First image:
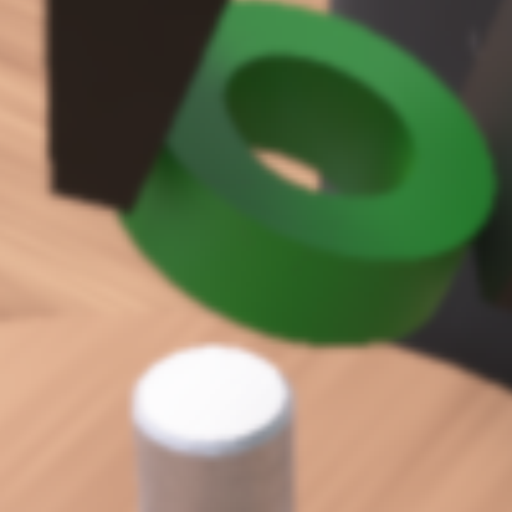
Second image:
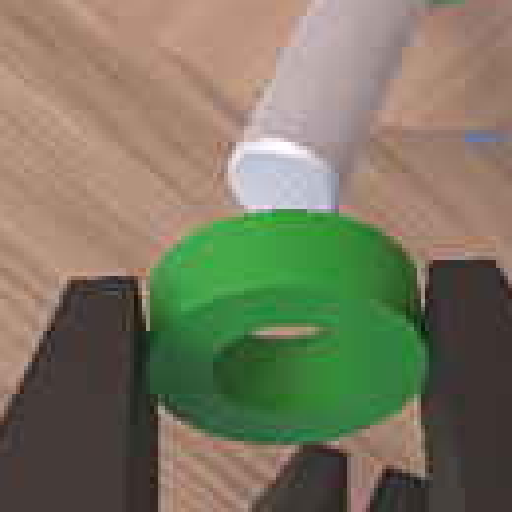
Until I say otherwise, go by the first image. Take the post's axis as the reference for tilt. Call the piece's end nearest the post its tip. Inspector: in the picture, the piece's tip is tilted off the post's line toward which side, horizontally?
Left

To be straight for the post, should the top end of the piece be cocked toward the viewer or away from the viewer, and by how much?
Away from the viewer, 5°

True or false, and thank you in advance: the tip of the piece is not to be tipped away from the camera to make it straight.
True

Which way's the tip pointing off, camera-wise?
Away from the camera.

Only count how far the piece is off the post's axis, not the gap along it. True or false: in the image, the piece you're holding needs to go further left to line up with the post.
True

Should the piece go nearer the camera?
Yes

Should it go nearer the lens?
Yes

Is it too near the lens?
No
